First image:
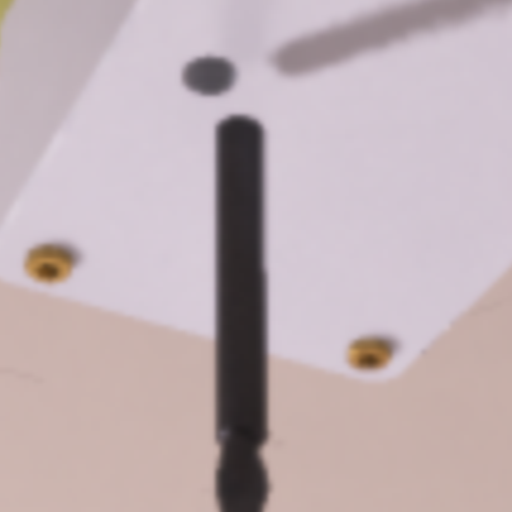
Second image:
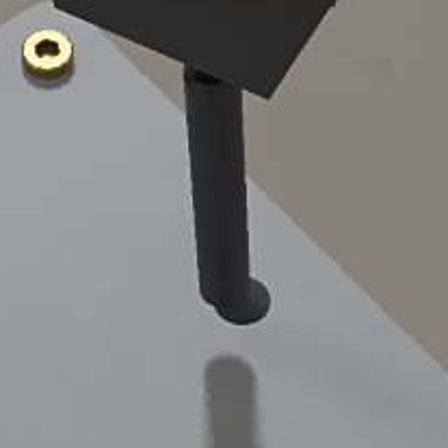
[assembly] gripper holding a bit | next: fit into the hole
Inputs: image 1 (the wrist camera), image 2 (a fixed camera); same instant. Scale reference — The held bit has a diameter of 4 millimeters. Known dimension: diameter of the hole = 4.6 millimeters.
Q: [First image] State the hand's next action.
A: Tilt the bit's tail end 5 deg nearer to the camera, pivoting on its leading end. Shift the bit 2.4 mm to the left and 0.7 mm nearer to the camera. Then slide it straight in.
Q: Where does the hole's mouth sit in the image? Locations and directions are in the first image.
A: [209, 76]
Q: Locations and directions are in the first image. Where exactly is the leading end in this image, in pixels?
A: [239, 126]
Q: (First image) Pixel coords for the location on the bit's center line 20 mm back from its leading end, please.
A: [241, 346]
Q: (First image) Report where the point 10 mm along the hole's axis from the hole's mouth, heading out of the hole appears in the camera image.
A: [209, 173]
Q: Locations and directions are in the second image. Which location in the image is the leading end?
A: [225, 290]
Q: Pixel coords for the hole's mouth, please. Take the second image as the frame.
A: [241, 300]
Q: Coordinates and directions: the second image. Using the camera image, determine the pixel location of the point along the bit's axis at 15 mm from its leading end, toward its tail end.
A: [218, 177]
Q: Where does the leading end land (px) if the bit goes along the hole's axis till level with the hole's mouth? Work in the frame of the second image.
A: [221, 320]
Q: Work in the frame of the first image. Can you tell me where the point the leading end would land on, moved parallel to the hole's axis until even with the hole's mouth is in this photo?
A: [239, 81]
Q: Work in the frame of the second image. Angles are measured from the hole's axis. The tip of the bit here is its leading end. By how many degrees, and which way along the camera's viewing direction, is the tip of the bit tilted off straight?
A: 2° toward the camera
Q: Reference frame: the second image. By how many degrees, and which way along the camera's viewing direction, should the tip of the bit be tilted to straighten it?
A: 2° away from the camera
